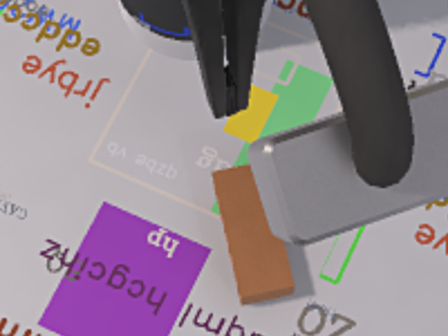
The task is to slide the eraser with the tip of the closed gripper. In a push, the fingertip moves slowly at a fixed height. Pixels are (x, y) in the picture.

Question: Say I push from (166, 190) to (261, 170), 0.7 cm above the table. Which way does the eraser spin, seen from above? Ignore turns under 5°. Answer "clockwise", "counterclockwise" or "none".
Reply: clockwise
